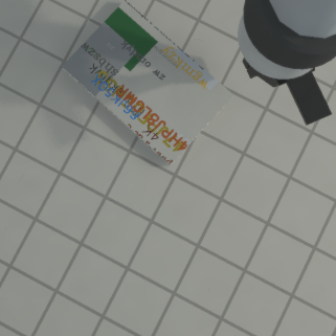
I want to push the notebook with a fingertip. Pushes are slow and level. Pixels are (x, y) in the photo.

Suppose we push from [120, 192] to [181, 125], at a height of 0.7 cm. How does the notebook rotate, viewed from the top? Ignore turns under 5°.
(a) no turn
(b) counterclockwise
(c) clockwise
b
